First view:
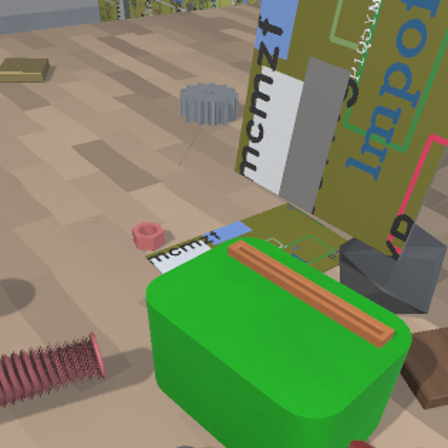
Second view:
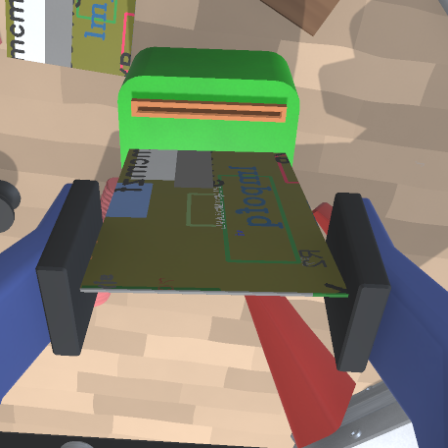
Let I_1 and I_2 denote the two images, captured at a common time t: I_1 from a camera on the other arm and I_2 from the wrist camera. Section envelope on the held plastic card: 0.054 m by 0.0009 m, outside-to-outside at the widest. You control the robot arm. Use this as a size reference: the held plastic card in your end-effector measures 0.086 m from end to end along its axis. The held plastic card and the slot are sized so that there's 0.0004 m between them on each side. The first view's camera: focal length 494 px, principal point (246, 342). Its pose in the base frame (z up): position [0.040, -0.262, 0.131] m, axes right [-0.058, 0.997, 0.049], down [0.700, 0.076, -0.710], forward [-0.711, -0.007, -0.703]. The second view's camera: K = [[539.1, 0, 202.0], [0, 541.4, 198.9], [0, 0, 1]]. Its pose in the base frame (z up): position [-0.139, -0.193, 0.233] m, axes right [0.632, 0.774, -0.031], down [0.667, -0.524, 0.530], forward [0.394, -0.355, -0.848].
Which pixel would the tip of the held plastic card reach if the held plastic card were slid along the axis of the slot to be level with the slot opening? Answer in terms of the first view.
(296, 291)
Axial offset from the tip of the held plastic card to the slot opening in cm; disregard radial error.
2.6 cm
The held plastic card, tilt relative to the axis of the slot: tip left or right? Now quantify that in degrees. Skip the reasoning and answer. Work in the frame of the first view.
Left, 6.2°
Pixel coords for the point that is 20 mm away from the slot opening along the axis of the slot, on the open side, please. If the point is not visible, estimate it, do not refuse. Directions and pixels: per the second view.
(207, 134)
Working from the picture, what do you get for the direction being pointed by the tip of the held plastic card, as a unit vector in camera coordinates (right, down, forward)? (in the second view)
[-0.01, -0.41, 0.91]
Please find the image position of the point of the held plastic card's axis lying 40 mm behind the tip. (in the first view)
(358, 33)
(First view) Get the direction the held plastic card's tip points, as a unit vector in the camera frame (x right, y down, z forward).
[-0.17, 0.75, 0.64]
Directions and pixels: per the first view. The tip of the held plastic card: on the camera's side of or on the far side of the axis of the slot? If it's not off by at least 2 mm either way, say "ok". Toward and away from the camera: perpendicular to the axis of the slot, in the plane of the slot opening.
Camera's side
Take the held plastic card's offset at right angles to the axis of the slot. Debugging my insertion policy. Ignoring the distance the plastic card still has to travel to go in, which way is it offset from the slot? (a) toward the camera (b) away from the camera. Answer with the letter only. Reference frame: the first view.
a
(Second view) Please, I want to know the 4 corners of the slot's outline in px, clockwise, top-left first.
(138, 107), (278, 112), (278, 116), (138, 111)
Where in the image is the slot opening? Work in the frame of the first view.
(304, 285)
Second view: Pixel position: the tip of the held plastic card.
(207, 151)
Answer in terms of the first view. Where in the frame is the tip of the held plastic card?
(309, 211)
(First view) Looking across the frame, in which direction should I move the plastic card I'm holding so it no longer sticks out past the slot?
To the right.
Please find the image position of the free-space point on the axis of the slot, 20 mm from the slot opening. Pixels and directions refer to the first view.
(314, 226)
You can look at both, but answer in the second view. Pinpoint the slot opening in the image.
(208, 111)
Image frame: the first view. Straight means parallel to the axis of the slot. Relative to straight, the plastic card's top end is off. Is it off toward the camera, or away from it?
away
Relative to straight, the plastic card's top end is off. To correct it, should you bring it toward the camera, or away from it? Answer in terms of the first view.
toward
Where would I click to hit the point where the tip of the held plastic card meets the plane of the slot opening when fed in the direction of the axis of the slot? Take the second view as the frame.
(209, 121)
